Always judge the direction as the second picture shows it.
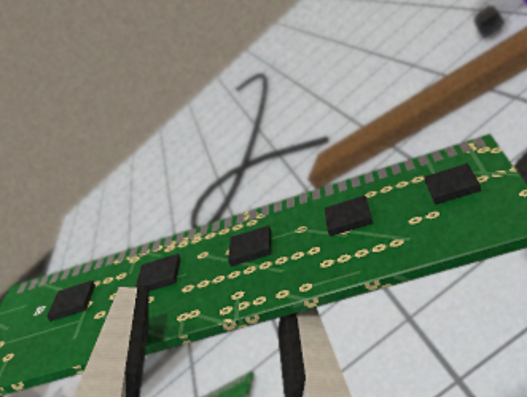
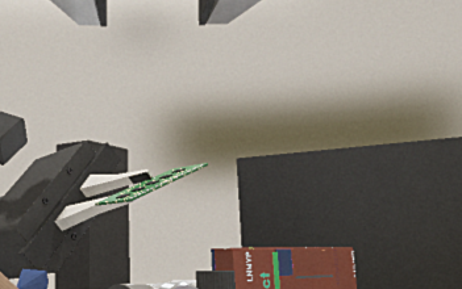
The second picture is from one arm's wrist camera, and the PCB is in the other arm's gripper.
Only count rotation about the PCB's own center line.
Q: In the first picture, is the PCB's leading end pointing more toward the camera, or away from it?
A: Away
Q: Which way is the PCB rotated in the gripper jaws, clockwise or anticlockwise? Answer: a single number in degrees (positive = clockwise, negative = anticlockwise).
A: 24
